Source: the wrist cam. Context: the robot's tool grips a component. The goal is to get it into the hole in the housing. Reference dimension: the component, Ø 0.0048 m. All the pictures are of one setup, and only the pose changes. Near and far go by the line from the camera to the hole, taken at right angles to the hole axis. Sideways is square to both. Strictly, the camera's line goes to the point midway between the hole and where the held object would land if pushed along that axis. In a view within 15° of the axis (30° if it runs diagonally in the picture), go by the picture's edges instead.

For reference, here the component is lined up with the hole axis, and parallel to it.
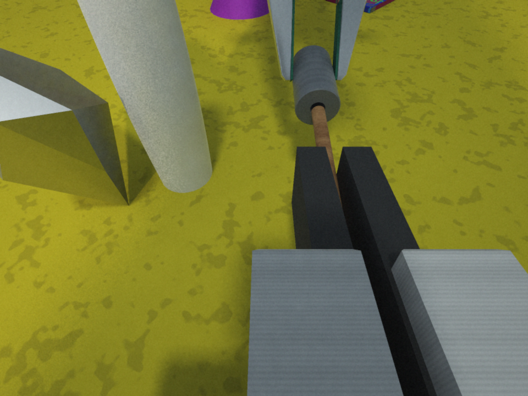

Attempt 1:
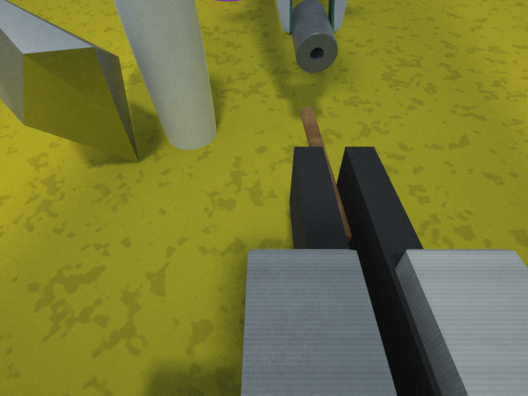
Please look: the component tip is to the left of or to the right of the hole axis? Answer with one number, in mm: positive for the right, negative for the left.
-8.3
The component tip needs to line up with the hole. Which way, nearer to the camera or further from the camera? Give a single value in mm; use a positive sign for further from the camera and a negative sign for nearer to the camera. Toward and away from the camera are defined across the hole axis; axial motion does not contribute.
-4.0
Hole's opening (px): [317, 54]

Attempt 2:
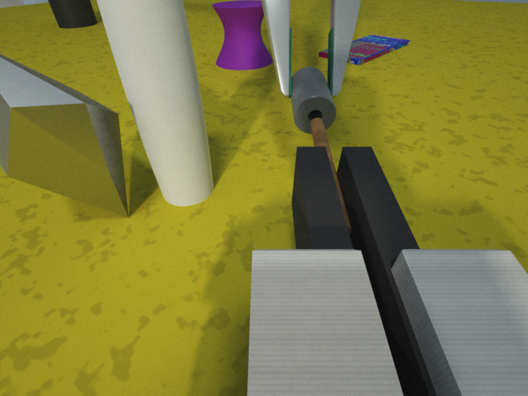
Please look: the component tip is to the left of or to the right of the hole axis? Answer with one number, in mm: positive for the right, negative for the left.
-0.1
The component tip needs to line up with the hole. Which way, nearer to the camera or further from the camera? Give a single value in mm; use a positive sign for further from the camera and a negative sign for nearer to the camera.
-0.3
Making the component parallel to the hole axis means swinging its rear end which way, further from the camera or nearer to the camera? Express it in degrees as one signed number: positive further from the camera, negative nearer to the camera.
0
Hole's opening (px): [315, 116]

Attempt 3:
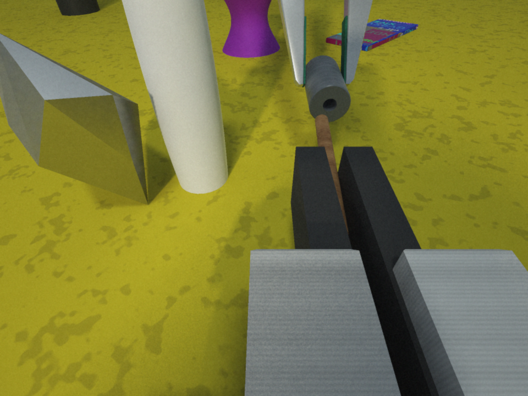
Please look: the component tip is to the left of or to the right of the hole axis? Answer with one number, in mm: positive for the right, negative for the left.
-4.4
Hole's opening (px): [329, 105]

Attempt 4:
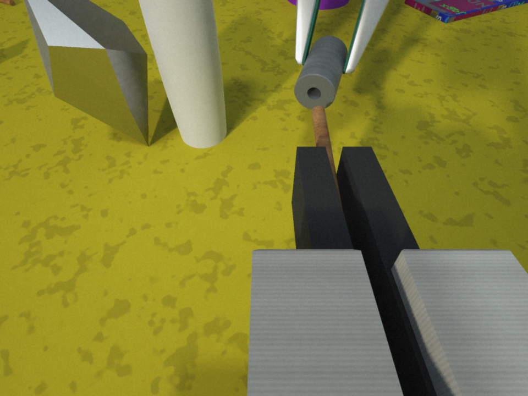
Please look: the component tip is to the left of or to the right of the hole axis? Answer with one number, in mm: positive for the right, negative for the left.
3.6
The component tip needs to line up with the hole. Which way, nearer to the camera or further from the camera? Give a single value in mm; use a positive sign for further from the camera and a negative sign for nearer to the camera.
2.6
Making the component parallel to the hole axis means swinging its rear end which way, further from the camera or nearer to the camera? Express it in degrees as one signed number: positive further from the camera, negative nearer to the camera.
4
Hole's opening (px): [314, 93]

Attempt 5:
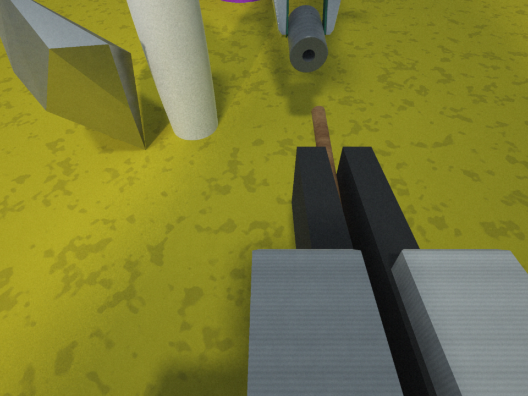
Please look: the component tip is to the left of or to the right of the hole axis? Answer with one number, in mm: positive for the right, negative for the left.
0.2
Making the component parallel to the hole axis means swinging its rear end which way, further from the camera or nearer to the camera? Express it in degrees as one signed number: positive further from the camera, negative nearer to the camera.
0
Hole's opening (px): [308, 55]

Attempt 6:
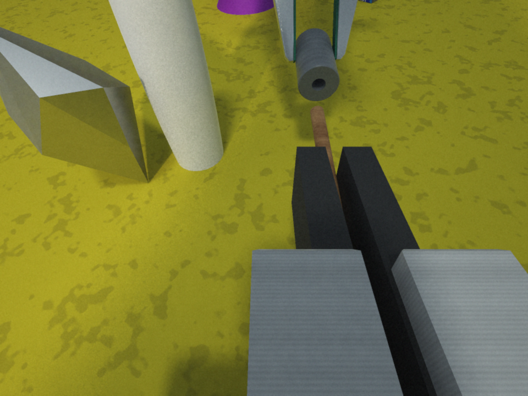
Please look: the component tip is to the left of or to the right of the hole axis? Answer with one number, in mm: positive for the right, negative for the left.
-2.3
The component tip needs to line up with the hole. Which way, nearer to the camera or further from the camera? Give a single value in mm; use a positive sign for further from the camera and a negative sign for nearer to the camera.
2.0
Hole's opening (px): [318, 84]

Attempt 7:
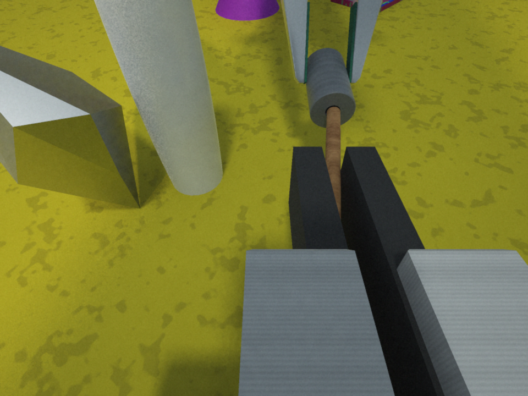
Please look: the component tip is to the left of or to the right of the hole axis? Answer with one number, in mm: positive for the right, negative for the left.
0.3
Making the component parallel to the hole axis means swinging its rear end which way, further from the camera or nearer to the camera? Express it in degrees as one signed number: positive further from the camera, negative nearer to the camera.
3
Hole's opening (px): [332, 111]
